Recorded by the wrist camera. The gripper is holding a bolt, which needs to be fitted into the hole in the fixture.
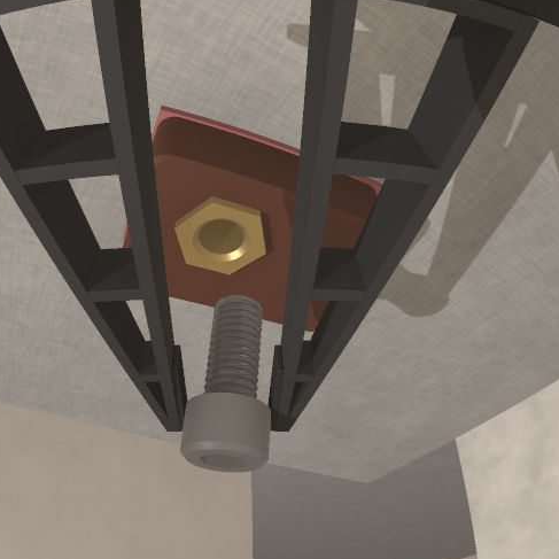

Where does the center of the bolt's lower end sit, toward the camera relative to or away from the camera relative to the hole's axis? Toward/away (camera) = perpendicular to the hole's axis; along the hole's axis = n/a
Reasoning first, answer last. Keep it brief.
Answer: Tip at (238, 308), hole at (221, 240)
Gap along the axis ≈ 27.7 mm
Pushed straight in, it lands at (237, 252)
Its miss has a component of 11.5 px away from the camera
Scale that way ≈ 2.08 px/mm
Offset = 11.5 / 2.08 = 5.5 mm
So: away

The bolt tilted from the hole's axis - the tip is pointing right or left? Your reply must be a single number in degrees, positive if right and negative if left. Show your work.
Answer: Tip at (238, 308)
50 mm back along its center line: (224, 456)
If it were straight, that would be at (240, 449)
The difference has a component of 16.2 px left
At about 3.66 px/mm, that's 16.2 / 3.66 = 4.4 mm
Its back end leans asin(4.4 / 50) = 5° that way, so its tip points right
So: 5

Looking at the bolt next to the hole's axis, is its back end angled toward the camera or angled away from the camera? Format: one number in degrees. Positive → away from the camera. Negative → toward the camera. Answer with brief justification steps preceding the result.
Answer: If it were straight, the bolt would be seen about 48° from end-on
It's seen about 55° from end-on
Its back end leans 55 - 48 = 7° away from the camera, so its tip points toward the camera
So: 7

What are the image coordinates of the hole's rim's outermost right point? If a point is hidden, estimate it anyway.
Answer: (244, 241)

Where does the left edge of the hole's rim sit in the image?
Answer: (198, 241)

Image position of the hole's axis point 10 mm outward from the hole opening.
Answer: (221, 259)

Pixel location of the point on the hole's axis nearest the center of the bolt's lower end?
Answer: (220, 296)
